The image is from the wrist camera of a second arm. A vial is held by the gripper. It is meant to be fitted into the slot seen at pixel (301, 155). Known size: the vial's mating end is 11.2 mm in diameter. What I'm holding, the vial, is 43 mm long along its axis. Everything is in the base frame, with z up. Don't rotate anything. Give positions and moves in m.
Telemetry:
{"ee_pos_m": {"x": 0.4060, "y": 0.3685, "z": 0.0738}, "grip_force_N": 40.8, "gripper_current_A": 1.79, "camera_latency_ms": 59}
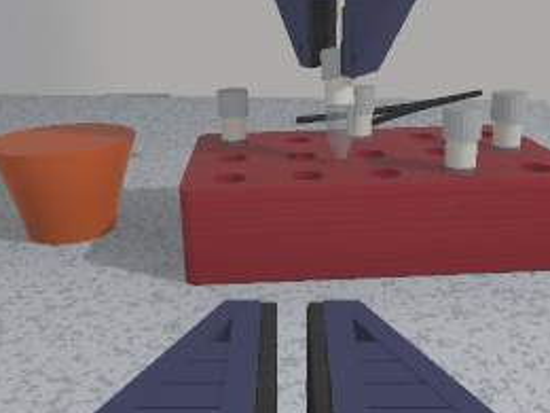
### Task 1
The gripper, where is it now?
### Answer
{"x": 0.4060, "y": 0.3685, "z": 0.0738}
